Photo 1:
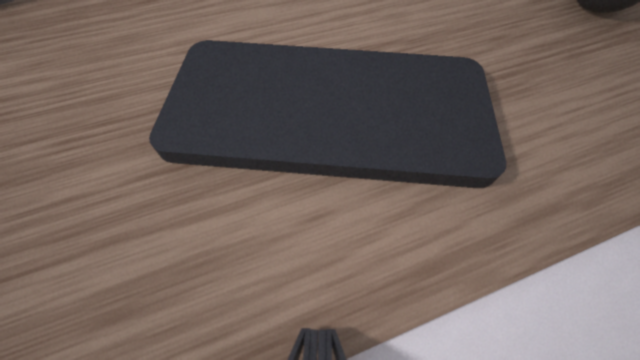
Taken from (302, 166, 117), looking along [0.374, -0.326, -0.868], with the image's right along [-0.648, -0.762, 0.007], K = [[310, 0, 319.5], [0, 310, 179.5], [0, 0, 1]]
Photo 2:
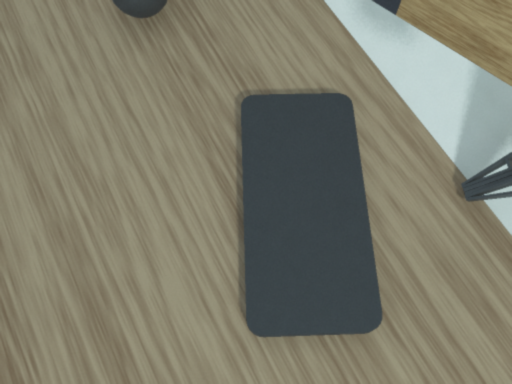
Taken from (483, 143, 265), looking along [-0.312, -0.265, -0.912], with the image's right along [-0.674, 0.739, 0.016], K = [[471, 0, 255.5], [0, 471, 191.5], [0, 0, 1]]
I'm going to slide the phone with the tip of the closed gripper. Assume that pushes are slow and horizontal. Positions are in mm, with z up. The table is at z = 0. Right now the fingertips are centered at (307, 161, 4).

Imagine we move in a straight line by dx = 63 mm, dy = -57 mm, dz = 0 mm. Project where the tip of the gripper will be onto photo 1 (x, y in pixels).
(323, 129)

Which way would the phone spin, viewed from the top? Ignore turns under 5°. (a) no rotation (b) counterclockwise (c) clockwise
a

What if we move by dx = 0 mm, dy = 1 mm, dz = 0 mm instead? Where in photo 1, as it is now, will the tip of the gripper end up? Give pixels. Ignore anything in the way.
(314, 337)

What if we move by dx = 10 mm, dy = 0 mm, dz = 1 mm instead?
(298, 308)

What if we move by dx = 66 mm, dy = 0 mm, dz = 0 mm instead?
(212, 195)

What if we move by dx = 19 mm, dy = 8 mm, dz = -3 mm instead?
(267, 304)
